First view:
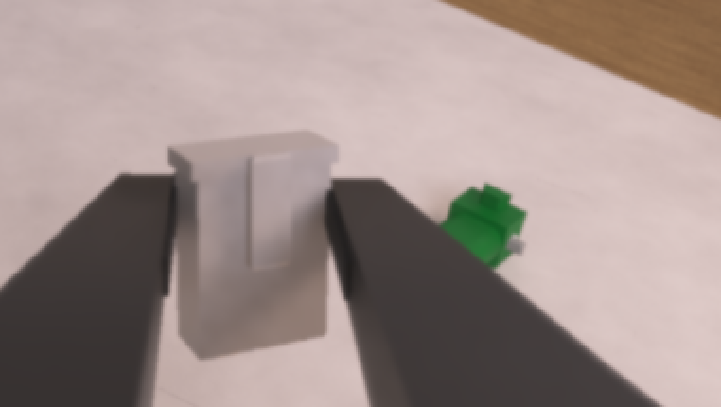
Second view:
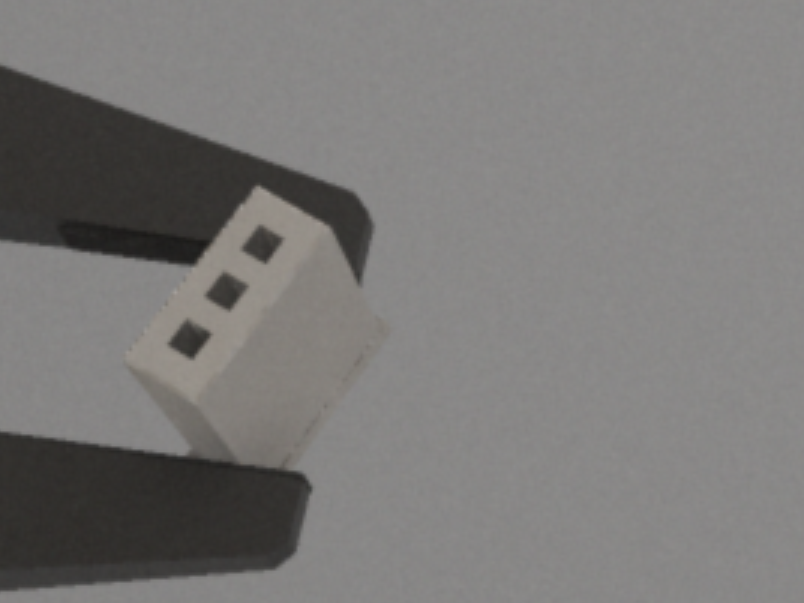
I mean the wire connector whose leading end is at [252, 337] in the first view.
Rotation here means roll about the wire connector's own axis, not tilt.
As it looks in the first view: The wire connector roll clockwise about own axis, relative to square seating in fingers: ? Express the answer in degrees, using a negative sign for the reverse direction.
-23
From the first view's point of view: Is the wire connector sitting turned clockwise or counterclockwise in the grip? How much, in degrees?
counterclockwise, 23 degrees
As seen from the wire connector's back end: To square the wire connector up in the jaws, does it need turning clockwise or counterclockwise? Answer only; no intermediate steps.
clockwise
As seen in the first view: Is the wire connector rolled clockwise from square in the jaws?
no
